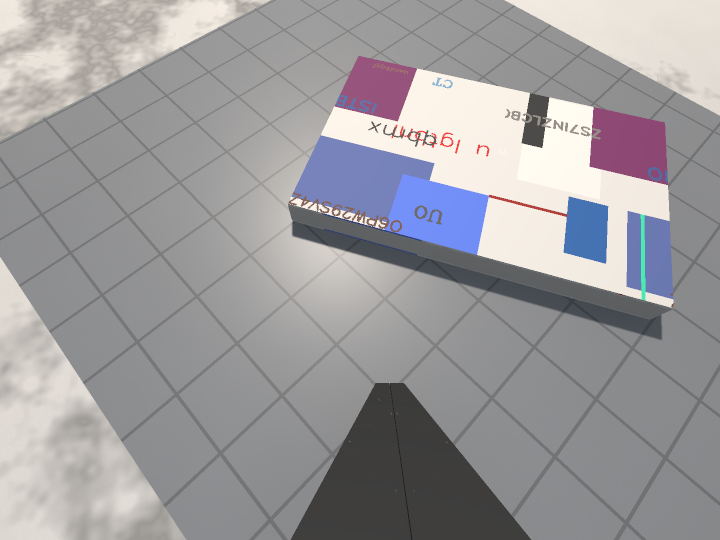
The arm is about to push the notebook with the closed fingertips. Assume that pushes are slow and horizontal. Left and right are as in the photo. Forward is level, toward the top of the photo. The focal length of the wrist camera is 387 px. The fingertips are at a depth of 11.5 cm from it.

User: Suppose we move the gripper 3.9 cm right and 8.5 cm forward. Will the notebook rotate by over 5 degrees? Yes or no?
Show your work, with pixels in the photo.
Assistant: The push goes from [388, 398] to [481, 173].
In the photo, it goes mostly up.
The center of mass is at [484, 170].
The push's line passes through the center of mass.
Pushing up, through the center of mass, slides it with almost no turn.
Answer: No
